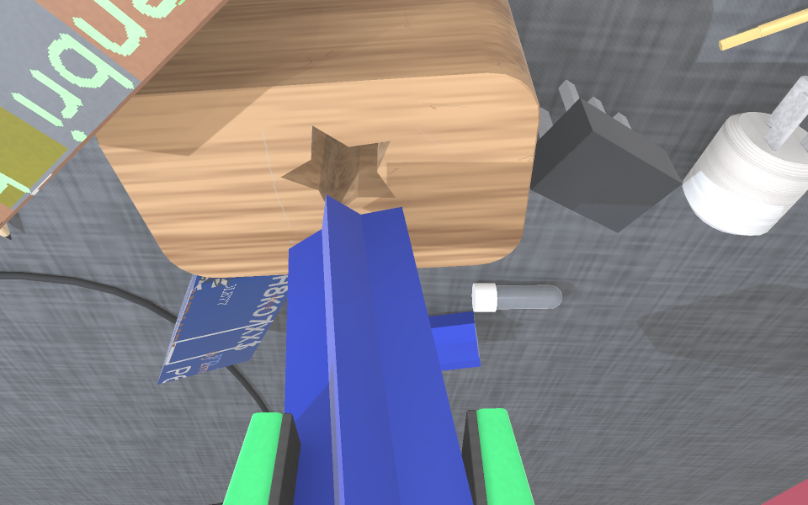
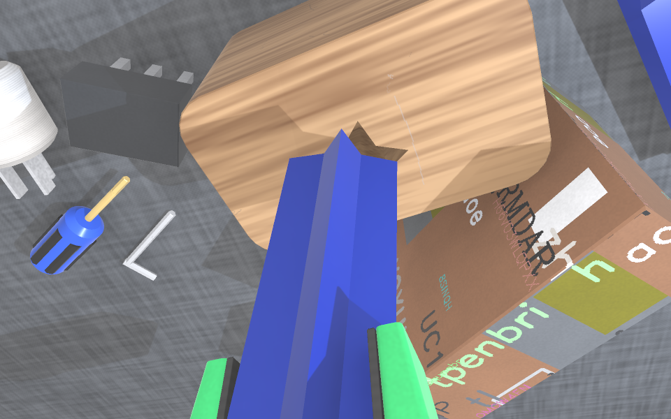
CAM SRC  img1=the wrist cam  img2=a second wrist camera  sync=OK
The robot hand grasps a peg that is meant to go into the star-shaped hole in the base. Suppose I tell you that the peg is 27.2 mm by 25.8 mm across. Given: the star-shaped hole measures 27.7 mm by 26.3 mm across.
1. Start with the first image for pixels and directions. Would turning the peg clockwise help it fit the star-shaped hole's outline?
No.
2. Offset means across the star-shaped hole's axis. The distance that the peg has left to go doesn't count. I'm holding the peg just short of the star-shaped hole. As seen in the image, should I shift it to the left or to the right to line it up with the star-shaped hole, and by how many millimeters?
To the left, 3.4 mm
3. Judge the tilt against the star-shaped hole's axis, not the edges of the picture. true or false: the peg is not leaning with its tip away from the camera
false
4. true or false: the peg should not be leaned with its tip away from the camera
true
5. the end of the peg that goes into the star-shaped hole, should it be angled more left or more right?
right
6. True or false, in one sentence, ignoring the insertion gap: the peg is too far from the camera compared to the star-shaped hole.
True, it is too far from the camera.
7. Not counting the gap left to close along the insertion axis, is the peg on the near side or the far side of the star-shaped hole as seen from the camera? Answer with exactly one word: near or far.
far
